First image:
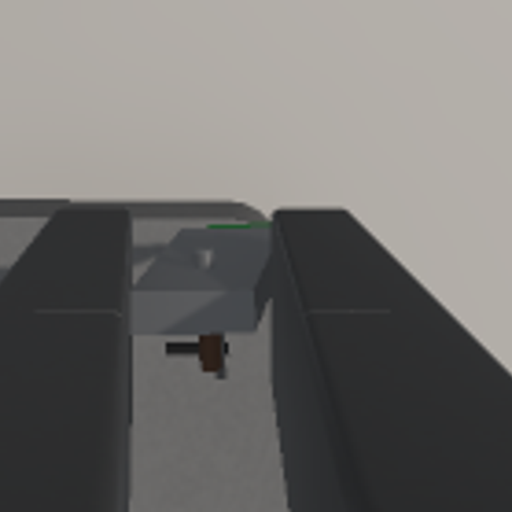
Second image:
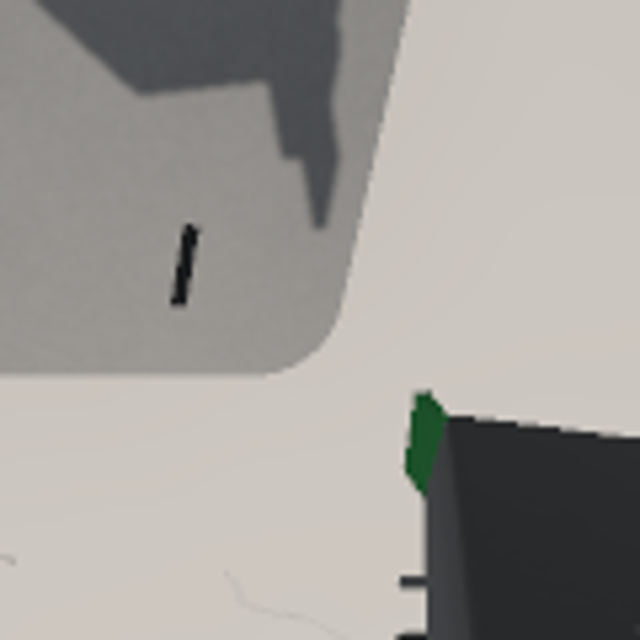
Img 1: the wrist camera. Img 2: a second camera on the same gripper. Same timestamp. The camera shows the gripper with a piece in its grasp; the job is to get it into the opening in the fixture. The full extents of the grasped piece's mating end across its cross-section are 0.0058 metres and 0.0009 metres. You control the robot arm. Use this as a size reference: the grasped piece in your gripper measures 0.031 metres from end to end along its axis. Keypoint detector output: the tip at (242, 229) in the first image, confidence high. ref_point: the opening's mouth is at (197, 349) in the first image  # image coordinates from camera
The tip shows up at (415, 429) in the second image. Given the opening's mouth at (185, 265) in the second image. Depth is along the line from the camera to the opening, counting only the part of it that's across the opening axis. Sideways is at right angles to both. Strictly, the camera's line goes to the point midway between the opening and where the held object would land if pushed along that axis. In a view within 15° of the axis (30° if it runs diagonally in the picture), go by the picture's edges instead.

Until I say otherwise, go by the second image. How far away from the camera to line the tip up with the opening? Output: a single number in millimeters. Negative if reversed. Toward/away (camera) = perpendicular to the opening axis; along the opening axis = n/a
-10
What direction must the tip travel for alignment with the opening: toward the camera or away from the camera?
toward
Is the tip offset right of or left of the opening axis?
right
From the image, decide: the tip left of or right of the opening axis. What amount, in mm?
right, 9 mm
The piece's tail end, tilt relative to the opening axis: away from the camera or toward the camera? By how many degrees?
toward, 6 deg
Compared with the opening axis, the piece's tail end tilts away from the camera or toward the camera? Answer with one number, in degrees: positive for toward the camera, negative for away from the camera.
+6
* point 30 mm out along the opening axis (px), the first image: (191, 454)
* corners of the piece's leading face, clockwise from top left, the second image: (414, 389), (427, 388), (416, 469), (403, 470)
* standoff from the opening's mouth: 13 mm
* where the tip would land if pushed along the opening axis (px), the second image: (356, 322)
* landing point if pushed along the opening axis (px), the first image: (240, 204)
